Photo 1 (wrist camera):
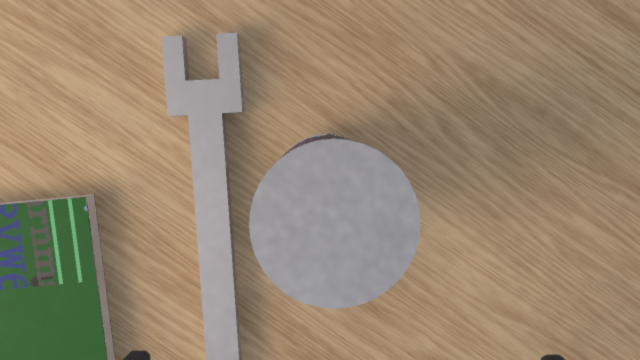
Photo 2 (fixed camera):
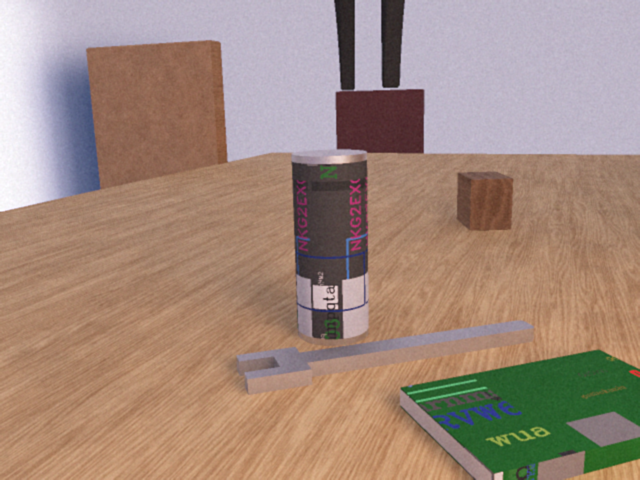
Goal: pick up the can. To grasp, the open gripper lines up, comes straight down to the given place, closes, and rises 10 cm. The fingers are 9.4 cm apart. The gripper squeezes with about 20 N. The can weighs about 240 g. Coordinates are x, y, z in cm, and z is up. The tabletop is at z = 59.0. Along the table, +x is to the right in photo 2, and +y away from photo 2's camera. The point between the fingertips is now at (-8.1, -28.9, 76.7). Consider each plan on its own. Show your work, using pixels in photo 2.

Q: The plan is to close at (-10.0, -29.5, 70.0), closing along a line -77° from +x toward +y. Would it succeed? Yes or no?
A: Open fingertips: (326, 178) and (361, 195)
Their height above the table: 11.0 cm
Way in: clear.
The fingers overlap it by 2.4 cm from their tips.
Width at the pads: 5.1 cm
Once gripped, the pads press on it about 10° from head-on.
Weight: about 240 g
Center of mass: (331, 245), 0.9 cm horizontally from the middle of where it's gripped
The pads can hold that.
Answer: Yes

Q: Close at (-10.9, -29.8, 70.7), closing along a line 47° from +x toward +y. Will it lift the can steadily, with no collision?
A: Open fingertips: (281, 185) and (370, 170)
Their height above the table: 11.7 cm
Way in: clear.
The fingers overlap it by 1.7 cm from their tips.
Width at the pads: 5.2 cm
Once gripped, the pads press on it head-on.
Weight: about 240 g
Center of mass: (331, 245), 0.1 cm horizontally from the middle of where it's gripped
The pads can hold that.
Answer: Yes.
